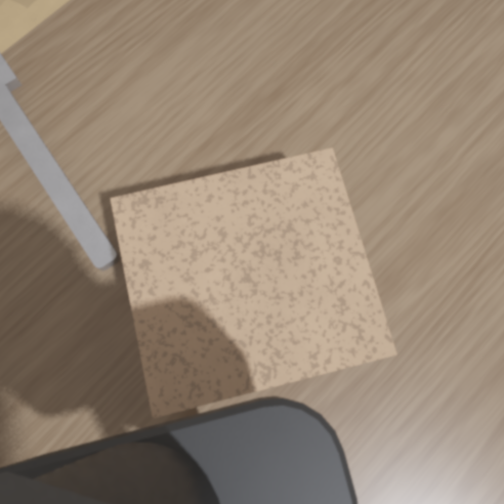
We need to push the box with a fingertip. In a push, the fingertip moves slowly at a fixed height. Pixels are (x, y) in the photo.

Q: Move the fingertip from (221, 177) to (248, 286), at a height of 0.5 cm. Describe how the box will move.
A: It slides along with almost no turn.
